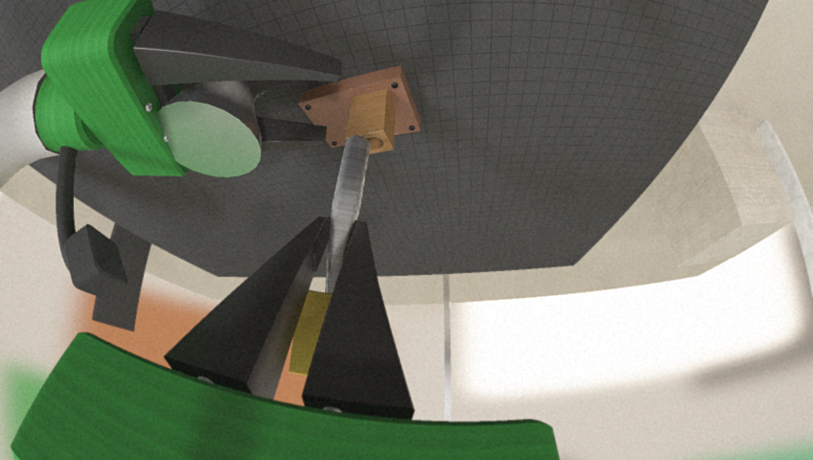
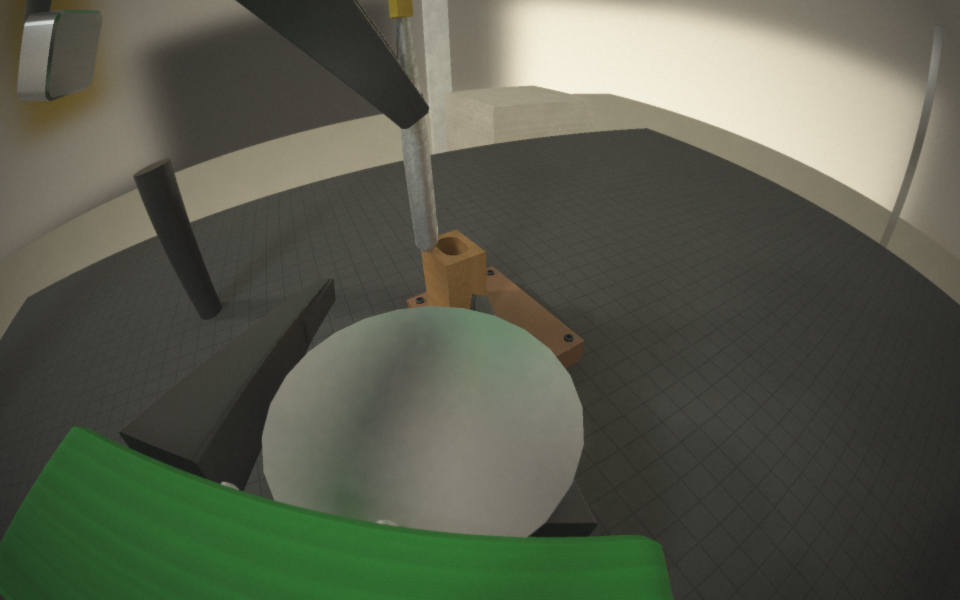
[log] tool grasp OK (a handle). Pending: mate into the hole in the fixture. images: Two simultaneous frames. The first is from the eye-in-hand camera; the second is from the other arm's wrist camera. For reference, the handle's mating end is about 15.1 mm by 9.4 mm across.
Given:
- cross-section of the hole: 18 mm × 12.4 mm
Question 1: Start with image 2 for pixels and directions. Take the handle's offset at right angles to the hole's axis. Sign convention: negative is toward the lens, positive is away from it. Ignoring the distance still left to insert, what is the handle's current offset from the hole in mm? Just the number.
-6.8

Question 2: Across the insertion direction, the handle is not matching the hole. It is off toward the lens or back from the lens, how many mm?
Toward the lens, 6.8 mm.

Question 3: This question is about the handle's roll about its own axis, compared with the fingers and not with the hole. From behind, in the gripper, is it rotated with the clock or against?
with

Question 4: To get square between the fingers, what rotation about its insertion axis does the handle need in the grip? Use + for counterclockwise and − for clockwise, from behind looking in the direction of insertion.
13°

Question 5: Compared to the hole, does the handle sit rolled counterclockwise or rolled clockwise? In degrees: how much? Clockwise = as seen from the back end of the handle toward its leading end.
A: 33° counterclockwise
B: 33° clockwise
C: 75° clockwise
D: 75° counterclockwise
B

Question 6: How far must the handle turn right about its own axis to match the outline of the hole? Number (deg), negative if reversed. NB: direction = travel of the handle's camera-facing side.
33

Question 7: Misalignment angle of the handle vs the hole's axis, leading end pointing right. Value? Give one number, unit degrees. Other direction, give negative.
1

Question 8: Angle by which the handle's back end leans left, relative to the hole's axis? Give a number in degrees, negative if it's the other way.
1

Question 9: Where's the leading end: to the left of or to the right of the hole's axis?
left

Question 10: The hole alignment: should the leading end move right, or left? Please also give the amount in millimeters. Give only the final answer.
10.5 mm right

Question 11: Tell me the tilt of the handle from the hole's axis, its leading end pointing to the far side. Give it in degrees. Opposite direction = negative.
4

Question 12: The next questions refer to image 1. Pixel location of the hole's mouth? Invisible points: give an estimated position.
(369, 144)

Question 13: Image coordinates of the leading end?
(359, 138)

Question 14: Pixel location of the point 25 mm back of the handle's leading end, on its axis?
(352, 171)

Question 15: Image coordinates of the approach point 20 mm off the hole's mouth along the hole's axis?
(367, 169)

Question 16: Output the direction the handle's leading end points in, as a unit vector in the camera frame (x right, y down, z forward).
[0.07, -0.90, 0.43]

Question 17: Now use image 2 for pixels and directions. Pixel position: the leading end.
(428, 246)

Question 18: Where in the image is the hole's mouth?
(451, 245)

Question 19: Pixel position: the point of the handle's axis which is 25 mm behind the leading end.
(421, 196)

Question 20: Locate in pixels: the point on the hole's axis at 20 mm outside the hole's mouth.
(448, 206)

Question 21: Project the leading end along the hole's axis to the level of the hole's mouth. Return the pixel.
(429, 255)

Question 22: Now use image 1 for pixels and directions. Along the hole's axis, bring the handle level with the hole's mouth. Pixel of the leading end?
(360, 132)

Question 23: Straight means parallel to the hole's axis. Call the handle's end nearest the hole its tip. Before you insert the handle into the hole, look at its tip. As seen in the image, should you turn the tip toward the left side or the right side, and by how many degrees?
The left side, 4 degrees

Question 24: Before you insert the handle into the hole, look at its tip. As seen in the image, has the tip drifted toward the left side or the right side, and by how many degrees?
The right side, 4 degrees

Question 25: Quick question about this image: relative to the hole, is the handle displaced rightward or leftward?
It's displaced leftward.

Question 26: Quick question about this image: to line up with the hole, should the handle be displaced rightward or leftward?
It should be displaced rightward.
